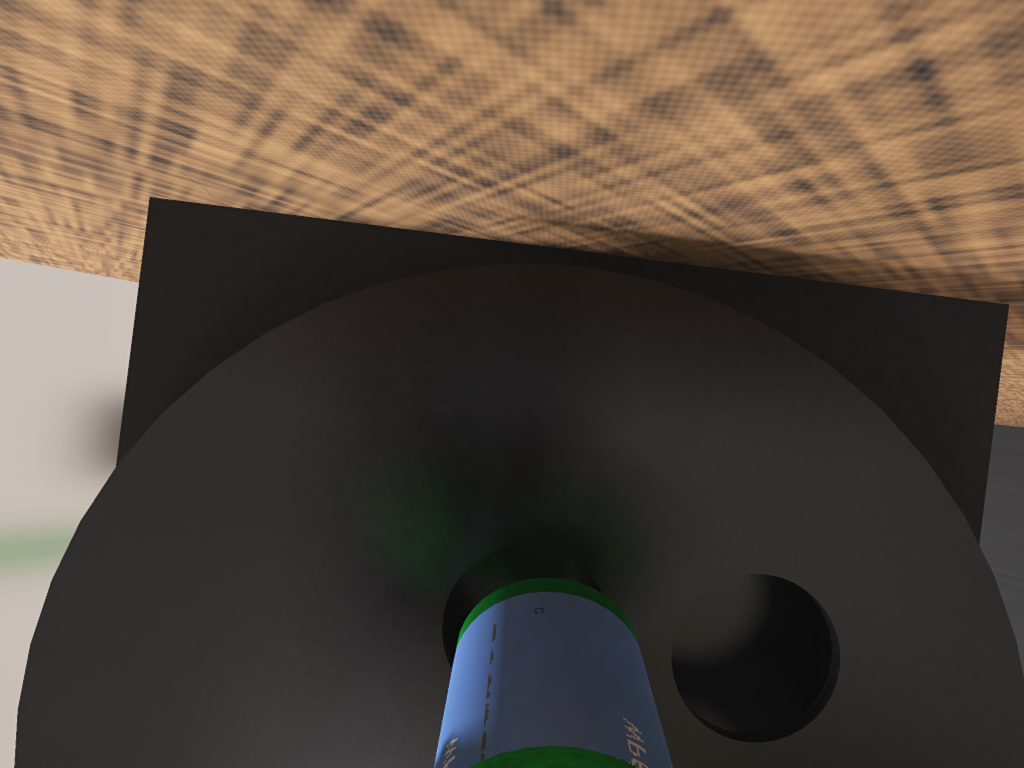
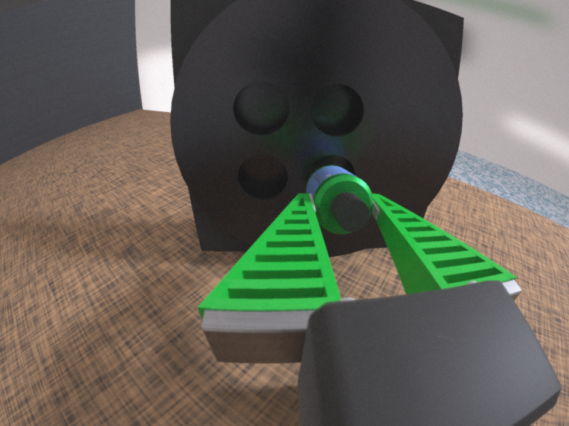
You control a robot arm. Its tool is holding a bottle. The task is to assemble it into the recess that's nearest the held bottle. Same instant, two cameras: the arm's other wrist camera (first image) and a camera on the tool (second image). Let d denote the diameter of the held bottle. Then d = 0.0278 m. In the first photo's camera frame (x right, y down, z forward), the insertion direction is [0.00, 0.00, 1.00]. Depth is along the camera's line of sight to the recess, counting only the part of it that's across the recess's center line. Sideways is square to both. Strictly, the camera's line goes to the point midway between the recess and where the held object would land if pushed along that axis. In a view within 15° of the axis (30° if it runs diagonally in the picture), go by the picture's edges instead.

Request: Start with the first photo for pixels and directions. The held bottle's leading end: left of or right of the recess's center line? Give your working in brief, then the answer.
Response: Leading end at (546,646), recess at (526,629)
Gap along the axis ≈ 9.3 mm
Pushed straight in, it lands at (543,618)
Its miss has a component of 17.6 px right
Scale that way ≈ 5.68 px/mm
Offset = 17.6 / 5.68 = 3.1 mm
So: right

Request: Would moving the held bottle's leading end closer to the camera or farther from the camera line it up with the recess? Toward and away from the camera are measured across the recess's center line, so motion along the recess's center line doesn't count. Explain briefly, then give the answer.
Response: The first photo: leading end at (546,646), recess at (526,629)
The second photo: leading end at (329,188), recess at (331,178)
Let g be the gap along the axis, d the offset away from the first photo's camera, and s the offset to the right in the first photo
s ≈ 3.1 mm
In the first photo it looks 2.6 mm out along the axis: 0.44 g + 0.9 d - 0.03 s = 2.6
In the second photo it looks 5.1 mm out along the axis: 0.48 g - 0.85 d - 0.23 s = 5.1
Solving: g = 9.3 mm, d = -1.6 mm
So: farther

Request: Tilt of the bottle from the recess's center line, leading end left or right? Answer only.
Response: right

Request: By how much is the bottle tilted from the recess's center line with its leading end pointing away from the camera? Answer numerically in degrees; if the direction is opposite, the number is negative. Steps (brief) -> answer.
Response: Leading end at (546,646)
10 mm back along its center line: (549,701)
If it were straight, that would be at (551,685)
The difference has a component of 18.1 px farther from the camera
At about 7.27 px/mm, that's 18.1 / 7.27 = 2.5 mm
Its back end leans asin(2.5 / 10) = 14° that way, so its leading end points closer to the camera
So: -14
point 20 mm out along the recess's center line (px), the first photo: (530,702)
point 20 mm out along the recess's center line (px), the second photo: (338,194)
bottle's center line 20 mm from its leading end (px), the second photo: (337,198)
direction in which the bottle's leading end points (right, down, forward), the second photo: [-0.04, -0.32, 0.95]
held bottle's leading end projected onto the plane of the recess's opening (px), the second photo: (326,181)
